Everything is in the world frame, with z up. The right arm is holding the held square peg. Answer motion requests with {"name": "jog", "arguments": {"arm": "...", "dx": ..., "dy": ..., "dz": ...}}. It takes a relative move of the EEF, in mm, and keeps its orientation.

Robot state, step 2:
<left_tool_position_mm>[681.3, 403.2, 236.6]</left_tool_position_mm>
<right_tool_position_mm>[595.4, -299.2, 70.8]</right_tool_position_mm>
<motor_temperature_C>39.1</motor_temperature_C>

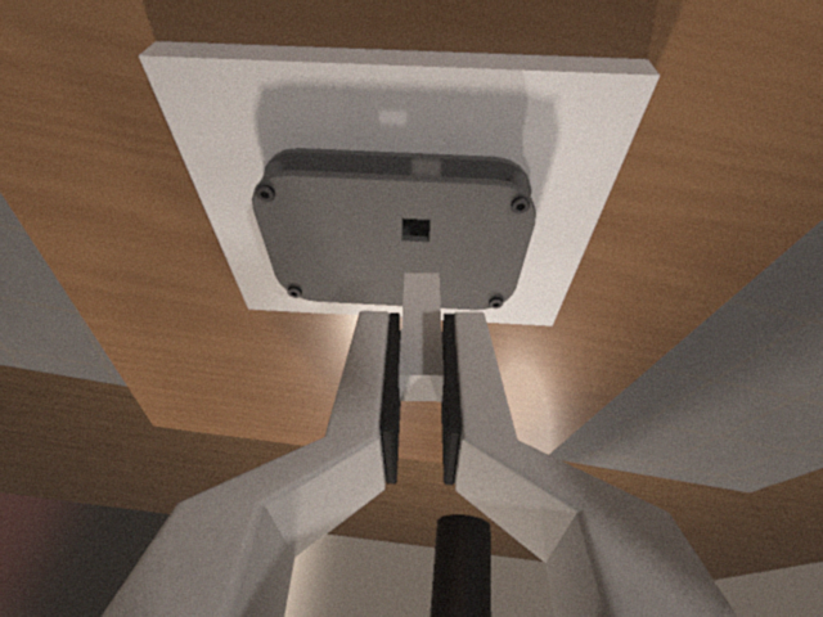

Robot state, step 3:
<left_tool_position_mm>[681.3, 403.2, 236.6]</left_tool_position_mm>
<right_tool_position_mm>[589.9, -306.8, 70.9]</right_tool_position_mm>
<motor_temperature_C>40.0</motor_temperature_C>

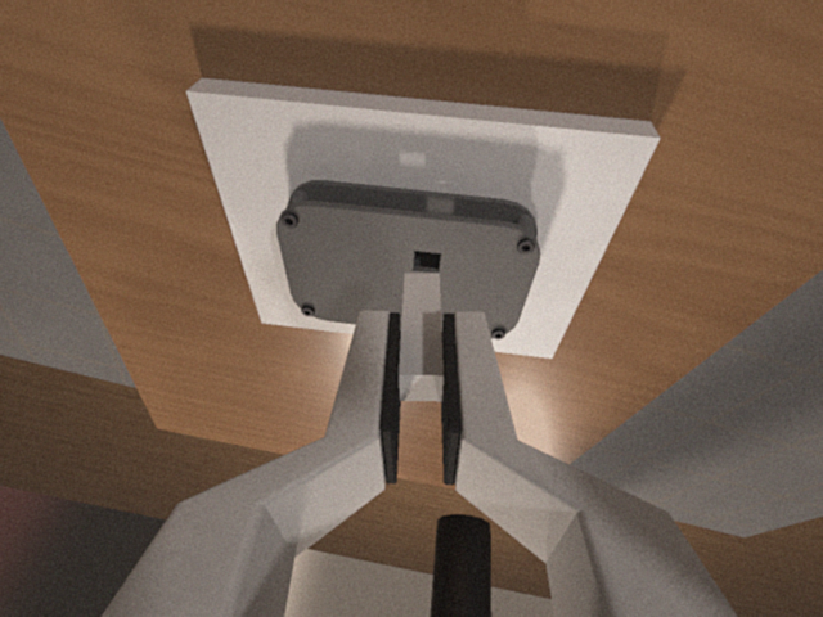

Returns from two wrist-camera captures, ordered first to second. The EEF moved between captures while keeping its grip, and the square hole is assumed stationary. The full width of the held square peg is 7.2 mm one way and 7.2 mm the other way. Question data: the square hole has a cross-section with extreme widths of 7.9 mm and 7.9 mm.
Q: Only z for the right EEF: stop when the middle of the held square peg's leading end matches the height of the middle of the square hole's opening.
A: {"name": "jog", "arguments": {"arm": "right", "dx": 0.0, "dy": 0.0, "dz": -31.5}}
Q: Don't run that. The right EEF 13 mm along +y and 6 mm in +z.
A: {"name": "jog", "arguments": {"arm": "right", "dx": 0.0, "dy": 13.0, "dz": 6.0}}
